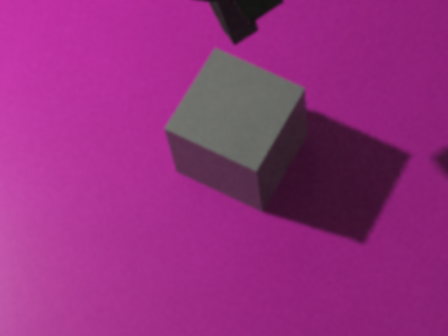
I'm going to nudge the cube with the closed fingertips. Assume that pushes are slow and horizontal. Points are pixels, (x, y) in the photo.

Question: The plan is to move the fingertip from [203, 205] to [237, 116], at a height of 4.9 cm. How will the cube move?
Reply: It slides along with almost no turn.
